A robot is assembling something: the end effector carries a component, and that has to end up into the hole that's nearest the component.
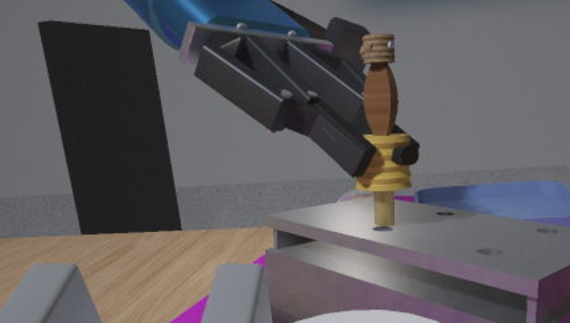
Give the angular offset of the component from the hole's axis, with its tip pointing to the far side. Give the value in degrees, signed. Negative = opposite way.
1
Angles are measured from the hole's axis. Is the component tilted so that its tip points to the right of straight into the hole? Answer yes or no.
yes
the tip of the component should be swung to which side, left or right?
left
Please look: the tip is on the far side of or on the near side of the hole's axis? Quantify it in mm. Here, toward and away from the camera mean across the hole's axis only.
Unclear from this view: somewhere between 2.0 mm to the far side and 13.0 mm to the far side. A closer look or another angle would help.
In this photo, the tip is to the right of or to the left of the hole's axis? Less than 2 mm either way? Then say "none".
none
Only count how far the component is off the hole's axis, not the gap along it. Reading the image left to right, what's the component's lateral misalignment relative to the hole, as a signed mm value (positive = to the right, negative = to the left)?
+0.9 mm
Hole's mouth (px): (382, 228)
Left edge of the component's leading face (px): (375, 224)
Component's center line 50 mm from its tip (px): (380, 112)
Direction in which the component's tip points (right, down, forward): [0.04, 0.99, 0.14]
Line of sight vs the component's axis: 77 degrees
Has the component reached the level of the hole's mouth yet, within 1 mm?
Yes
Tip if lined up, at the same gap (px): (382, 228)
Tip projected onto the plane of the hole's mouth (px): (384, 225)
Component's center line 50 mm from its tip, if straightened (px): (385, 112)
